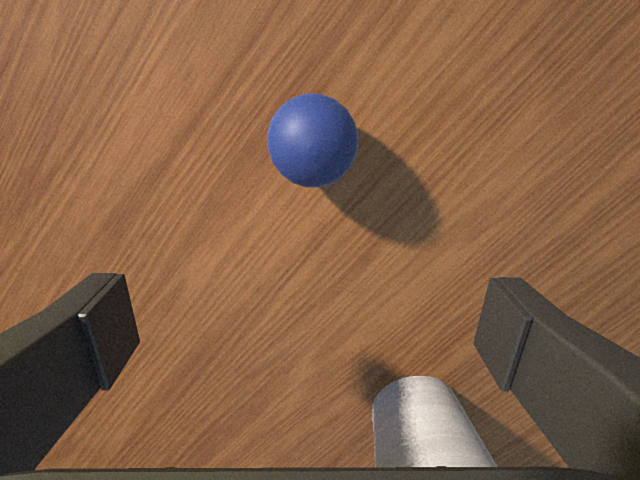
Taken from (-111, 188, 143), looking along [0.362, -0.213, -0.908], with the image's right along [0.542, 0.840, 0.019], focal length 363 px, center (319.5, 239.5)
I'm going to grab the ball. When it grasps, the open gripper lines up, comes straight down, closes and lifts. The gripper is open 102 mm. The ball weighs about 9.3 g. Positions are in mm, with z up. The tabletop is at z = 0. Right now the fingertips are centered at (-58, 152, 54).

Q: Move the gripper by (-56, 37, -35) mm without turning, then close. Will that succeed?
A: No
